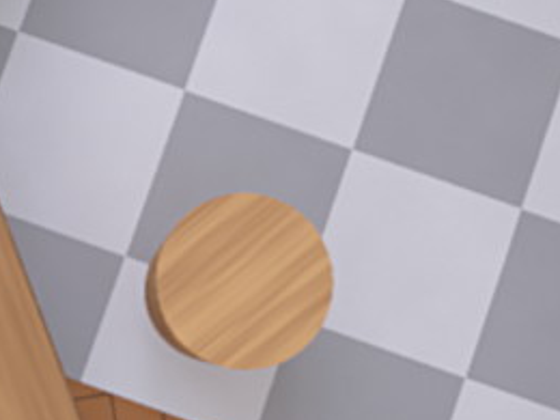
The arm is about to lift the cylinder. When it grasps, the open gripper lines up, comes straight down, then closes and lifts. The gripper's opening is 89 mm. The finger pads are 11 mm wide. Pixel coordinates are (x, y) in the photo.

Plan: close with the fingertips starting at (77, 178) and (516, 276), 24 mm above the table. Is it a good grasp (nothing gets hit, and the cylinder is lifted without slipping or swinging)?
No.
